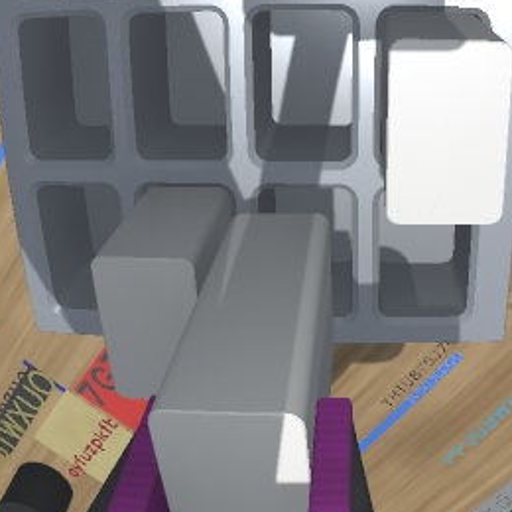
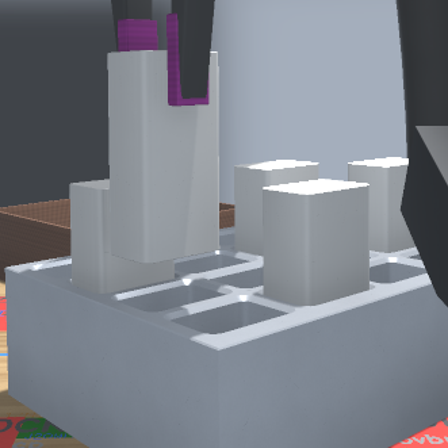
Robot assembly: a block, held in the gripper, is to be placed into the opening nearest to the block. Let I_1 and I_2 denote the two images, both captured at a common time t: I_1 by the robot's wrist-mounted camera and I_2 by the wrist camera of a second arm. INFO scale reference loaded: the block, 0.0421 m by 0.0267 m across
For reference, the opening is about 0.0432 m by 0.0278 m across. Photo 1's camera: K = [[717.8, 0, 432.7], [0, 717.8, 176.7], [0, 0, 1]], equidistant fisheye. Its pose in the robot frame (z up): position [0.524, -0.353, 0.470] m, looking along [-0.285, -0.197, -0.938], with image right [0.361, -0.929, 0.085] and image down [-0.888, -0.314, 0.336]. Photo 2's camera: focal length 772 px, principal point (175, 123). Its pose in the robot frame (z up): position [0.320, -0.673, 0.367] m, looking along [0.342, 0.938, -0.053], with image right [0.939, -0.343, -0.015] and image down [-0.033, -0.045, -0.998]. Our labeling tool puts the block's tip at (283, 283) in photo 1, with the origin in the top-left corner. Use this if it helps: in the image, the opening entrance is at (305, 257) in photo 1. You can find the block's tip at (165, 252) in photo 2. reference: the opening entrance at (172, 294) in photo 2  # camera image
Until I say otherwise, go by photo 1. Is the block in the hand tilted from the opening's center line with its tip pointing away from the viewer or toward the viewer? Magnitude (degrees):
0°

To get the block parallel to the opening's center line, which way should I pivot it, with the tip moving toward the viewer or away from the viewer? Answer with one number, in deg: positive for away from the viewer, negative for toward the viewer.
0
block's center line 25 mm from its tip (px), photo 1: (273, 330)
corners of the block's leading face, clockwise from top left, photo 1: (230, 213), (329, 212), (334, 347), (243, 346)
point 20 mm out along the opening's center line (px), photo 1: (300, 289)
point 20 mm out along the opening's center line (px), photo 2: (171, 247)
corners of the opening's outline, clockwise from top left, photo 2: (111, 297), (190, 279), (231, 291), (151, 311)
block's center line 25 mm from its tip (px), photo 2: (165, 194)
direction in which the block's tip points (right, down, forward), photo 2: [0.01, 1.00, 0.05]
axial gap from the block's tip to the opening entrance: 17 mm
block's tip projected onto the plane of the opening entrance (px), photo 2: (166, 291)
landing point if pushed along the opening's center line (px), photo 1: (289, 256)
